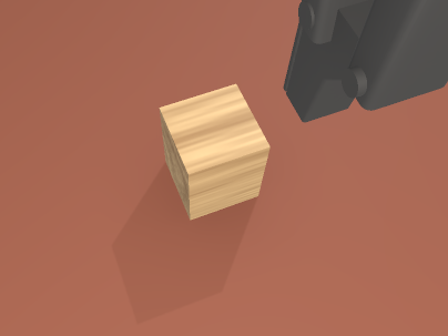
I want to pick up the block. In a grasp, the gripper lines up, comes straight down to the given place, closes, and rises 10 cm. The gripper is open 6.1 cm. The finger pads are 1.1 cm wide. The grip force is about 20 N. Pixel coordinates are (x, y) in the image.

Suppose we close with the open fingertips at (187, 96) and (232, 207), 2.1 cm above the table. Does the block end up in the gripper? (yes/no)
yes
